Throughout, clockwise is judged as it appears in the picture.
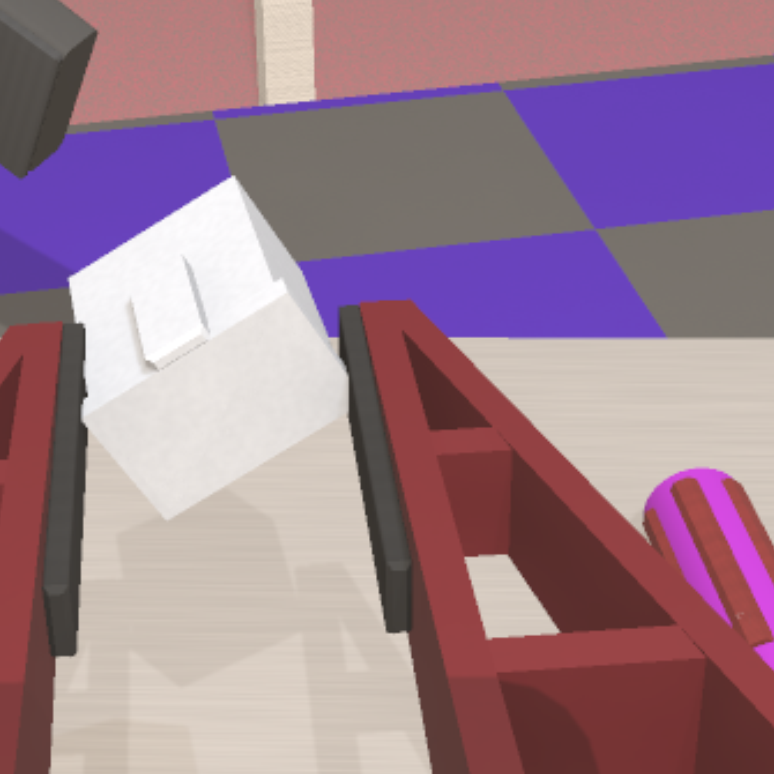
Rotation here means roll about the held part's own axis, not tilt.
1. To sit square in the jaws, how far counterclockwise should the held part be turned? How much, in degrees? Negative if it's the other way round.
-28
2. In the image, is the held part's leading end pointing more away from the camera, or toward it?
Away
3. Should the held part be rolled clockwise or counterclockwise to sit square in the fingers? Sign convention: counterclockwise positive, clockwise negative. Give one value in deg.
-28
